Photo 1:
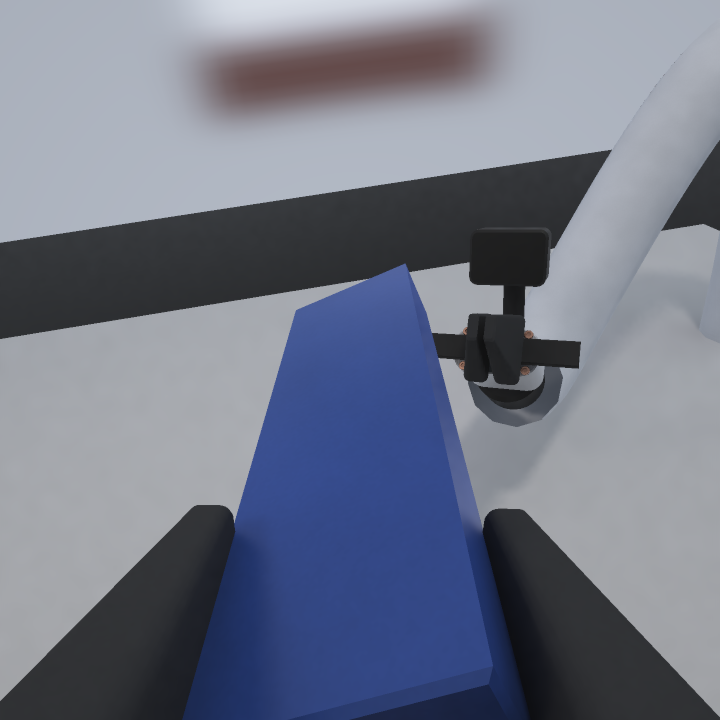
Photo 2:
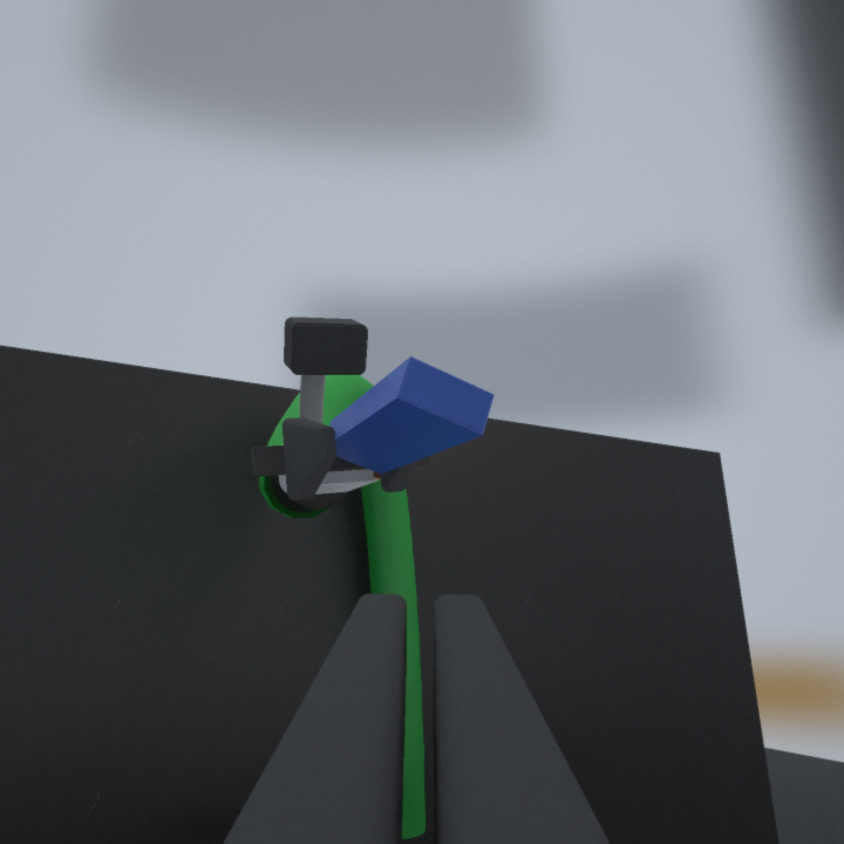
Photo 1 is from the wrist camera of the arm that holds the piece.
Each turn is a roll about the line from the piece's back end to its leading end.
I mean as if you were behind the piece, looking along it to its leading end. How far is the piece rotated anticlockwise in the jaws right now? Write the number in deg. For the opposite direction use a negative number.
24.8
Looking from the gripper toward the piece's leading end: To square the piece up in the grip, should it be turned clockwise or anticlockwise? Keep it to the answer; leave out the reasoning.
clockwise
